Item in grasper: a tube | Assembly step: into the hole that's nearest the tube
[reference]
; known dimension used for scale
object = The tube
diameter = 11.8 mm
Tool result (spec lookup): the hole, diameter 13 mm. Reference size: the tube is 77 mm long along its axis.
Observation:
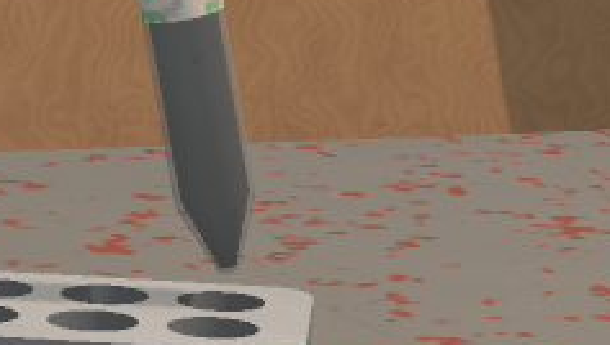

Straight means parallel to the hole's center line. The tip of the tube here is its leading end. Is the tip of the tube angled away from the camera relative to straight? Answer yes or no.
yes
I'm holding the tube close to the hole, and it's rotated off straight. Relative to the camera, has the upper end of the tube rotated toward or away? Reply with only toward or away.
toward
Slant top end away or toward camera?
away
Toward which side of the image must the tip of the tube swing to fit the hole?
Left
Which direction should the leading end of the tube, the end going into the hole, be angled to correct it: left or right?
left
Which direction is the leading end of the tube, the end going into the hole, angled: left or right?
right
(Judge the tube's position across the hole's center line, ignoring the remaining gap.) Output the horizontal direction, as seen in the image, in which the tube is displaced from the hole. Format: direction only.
right
